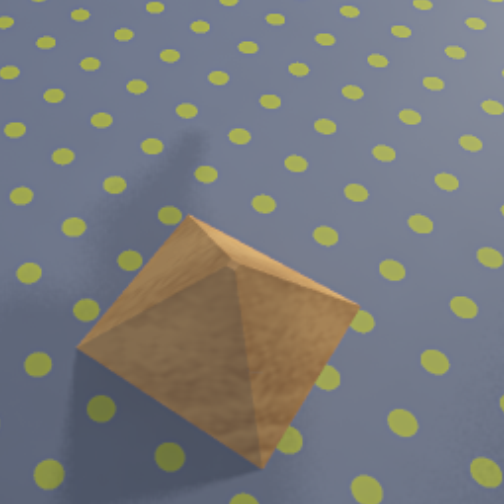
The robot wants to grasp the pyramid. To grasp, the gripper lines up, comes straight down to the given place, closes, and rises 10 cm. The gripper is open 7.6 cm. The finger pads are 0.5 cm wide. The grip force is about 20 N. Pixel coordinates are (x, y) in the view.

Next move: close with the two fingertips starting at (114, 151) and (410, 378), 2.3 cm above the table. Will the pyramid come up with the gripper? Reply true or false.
false
